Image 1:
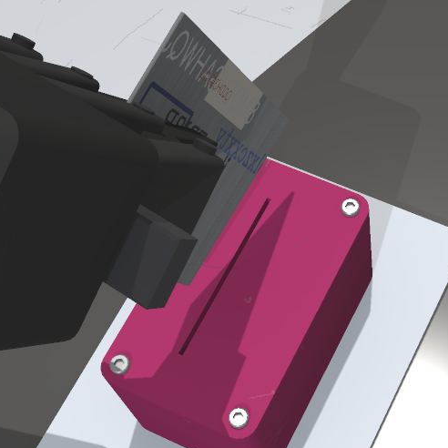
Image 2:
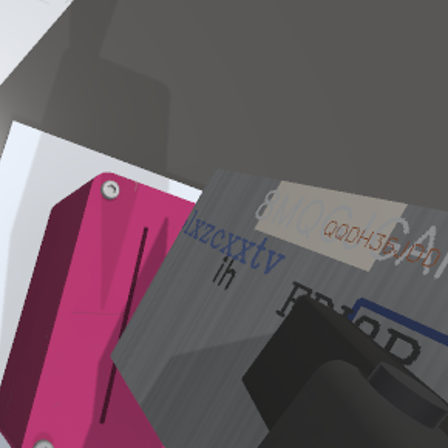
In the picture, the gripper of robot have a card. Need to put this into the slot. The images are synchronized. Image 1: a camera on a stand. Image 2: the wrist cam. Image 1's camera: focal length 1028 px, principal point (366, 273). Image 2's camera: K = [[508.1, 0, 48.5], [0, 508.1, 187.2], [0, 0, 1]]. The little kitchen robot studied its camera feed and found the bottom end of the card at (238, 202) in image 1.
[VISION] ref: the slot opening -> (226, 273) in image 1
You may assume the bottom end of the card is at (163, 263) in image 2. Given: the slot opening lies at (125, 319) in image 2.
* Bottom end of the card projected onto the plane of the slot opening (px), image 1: (246, 231)
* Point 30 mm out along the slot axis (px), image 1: (209, 225)
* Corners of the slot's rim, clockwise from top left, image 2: (143, 229), (147, 230), (104, 420), (100, 419)
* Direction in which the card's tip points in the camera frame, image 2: [-0.15, -0.13, 0.98]

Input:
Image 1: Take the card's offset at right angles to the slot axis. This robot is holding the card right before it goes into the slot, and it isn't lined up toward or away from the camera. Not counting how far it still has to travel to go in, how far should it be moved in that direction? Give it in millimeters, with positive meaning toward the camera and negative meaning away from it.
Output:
+11.1 mm

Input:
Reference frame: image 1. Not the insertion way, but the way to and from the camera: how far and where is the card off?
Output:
11.1 mm too far from the camera
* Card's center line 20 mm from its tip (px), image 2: (198, 289)

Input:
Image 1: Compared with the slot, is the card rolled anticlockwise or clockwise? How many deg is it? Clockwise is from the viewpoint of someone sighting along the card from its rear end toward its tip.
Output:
9° clockwise

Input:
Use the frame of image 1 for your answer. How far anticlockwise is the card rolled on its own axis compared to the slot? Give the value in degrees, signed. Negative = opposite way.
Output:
-9
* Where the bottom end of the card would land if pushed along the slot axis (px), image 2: (133, 268)

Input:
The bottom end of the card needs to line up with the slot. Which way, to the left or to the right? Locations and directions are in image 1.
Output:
Left

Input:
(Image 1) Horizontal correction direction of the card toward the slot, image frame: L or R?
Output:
L
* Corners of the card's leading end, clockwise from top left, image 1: (284, 123), (286, 124), (191, 281), (189, 280)

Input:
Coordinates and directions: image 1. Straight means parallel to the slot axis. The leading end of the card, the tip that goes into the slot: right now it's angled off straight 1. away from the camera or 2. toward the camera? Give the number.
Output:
1

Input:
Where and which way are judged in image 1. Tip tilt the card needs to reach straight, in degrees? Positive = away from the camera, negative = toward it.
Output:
-16°

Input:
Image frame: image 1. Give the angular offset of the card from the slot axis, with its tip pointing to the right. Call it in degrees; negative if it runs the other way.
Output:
14

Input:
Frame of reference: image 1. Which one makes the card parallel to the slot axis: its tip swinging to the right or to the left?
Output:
Left
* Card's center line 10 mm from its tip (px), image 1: (227, 196)
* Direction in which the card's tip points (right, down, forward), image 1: [0.17, 0.10, 0.98]
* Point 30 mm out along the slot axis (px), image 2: (179, 323)
